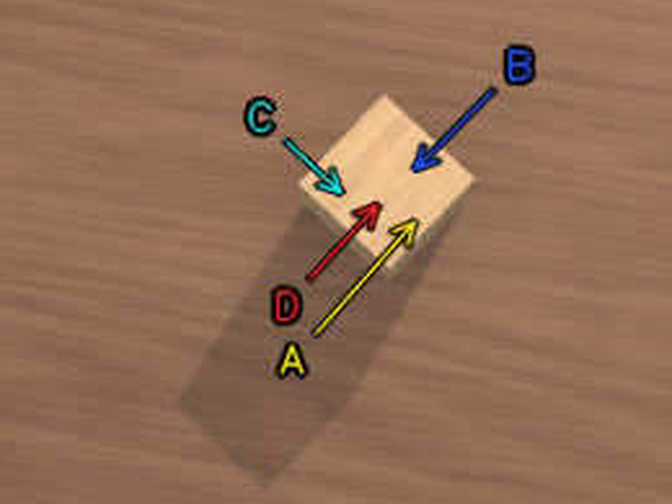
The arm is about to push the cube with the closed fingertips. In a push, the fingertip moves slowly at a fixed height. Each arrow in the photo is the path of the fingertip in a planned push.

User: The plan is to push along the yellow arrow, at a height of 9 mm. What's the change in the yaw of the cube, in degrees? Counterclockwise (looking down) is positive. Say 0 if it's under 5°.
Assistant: 56
